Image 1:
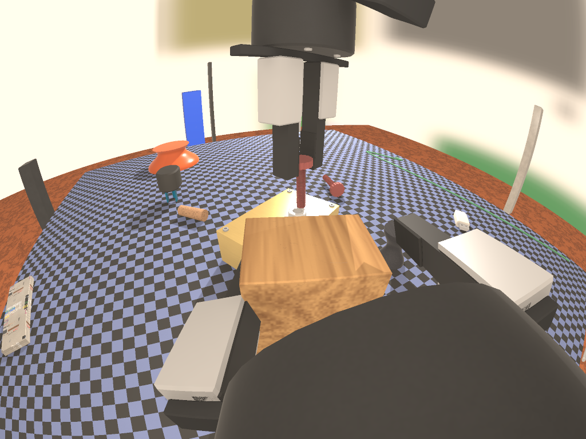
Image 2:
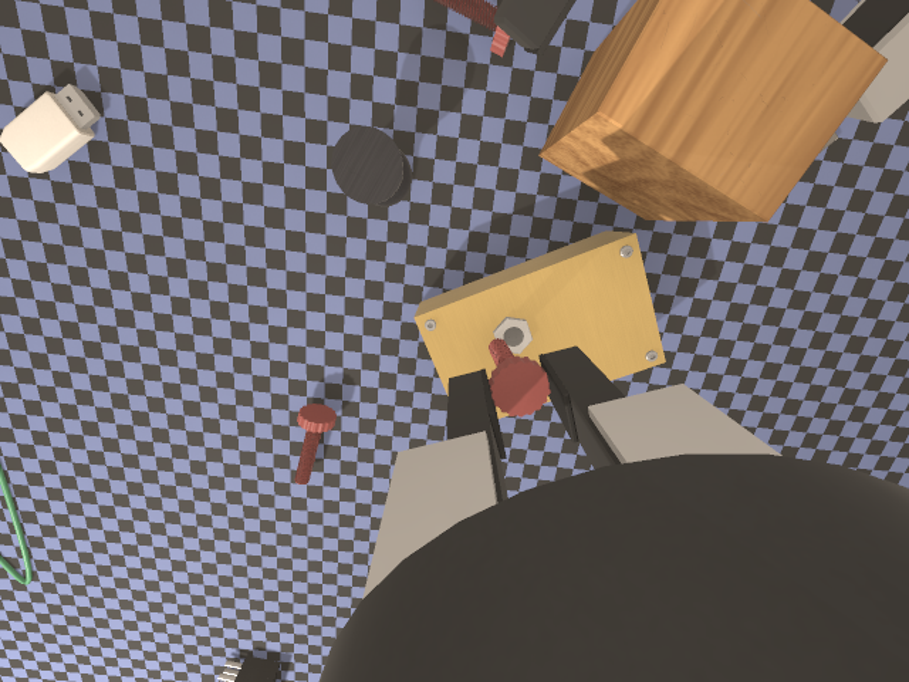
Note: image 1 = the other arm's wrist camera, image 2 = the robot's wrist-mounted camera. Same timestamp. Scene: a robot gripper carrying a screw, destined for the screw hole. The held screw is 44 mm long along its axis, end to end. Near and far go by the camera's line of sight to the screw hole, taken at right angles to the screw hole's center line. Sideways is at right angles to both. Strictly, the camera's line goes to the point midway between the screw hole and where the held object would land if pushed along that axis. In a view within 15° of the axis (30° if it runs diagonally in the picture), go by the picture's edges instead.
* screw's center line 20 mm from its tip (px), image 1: (301, 185)
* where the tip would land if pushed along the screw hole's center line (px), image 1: (301, 206)
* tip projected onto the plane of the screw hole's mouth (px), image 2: (497, 346)
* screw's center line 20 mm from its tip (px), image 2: (506, 363)
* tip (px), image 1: (301, 206)
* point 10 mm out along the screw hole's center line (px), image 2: (517, 344)
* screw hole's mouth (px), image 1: (297, 210)

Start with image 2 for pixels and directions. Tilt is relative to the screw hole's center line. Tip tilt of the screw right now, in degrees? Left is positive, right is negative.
+3°

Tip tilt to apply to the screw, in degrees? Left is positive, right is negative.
-3°
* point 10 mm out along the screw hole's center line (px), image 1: (297, 200)
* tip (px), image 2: (497, 346)

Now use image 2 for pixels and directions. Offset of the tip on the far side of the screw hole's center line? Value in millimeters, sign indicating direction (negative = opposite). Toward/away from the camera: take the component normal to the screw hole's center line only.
+1

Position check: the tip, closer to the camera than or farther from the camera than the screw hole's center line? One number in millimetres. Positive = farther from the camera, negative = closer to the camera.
+1
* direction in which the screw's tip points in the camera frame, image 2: [-0.06, -0.29, 0.95]
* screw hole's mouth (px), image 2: (513, 336)

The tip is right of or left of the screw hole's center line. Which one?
left

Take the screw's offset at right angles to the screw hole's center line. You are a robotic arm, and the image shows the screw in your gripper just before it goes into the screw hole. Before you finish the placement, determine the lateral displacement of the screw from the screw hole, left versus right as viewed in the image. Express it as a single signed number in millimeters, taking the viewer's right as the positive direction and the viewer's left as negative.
-8 mm
